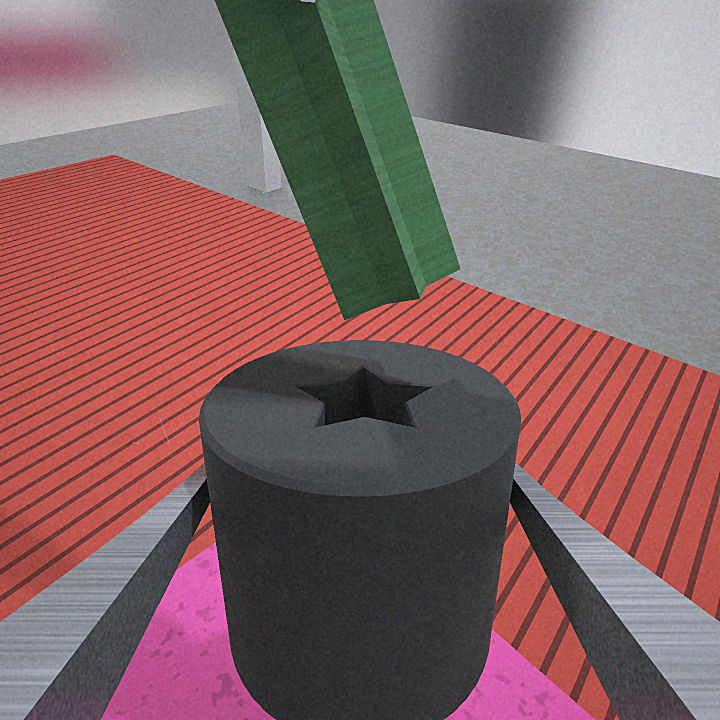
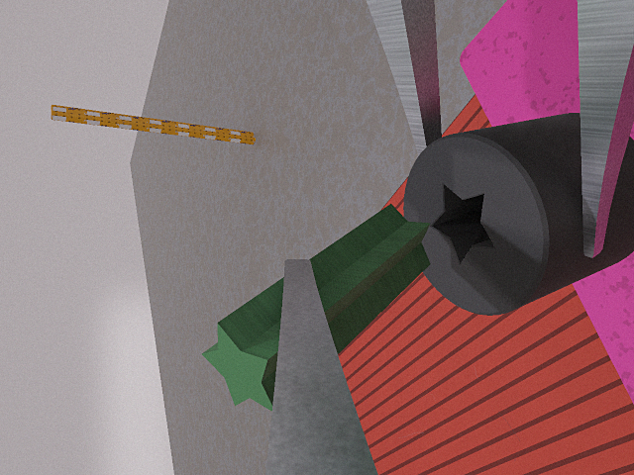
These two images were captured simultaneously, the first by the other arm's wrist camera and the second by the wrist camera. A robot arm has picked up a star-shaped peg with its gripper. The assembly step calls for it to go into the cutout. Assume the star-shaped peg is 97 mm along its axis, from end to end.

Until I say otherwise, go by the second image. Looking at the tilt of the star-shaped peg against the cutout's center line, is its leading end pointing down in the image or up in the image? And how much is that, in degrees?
14 degrees up
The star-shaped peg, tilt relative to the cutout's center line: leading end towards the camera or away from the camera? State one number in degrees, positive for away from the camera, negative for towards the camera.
17
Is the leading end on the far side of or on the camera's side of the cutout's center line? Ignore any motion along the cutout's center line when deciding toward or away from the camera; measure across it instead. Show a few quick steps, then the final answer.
The second image: leading end at [402, 238], cutout at [461, 223]
The first image: leading end at [397, 292], cutout at [364, 395]
Let g be the gap along the axis, d the offset away from the second image's camera, and s the offset downward in the second image
s ≈ -1.2 mm
In the second image it looks 24.1 mm out along the axis: 0.71 g + 0.7 d = 24.1
In the first image it looks 7.6 mm across the axis (right is positive): 0.89 d - 0.45 s = 7.6
Solving: g = 26.1 mm, d = 7.9 mm
So: Far side
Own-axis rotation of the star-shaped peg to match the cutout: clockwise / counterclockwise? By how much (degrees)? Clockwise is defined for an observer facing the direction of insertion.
20 degrees counterclockwise
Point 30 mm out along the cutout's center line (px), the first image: [364, 278]
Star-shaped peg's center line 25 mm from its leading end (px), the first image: [358, 188]
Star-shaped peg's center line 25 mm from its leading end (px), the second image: [371, 263]
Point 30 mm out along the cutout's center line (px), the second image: [407, 239]
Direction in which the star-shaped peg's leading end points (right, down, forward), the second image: [0.60, -0.38, 0.71]
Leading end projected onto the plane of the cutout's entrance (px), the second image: [447, 224]
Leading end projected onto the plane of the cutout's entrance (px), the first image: [394, 391]
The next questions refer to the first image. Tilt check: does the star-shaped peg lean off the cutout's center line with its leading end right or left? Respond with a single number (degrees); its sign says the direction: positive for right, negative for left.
21
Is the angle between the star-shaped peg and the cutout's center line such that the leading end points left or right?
Right
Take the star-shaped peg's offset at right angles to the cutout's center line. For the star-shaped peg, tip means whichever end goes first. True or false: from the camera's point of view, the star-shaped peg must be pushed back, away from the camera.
False
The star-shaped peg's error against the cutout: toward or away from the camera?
Away
